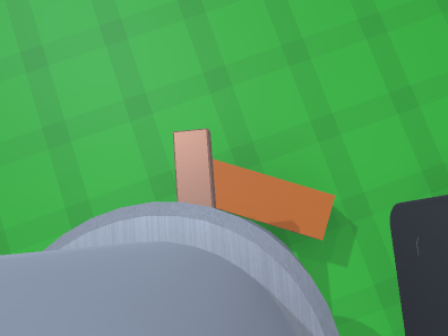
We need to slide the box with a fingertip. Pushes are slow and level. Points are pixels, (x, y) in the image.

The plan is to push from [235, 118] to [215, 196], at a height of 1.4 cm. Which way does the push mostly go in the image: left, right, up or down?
down

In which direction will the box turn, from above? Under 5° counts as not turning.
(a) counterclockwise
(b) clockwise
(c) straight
a
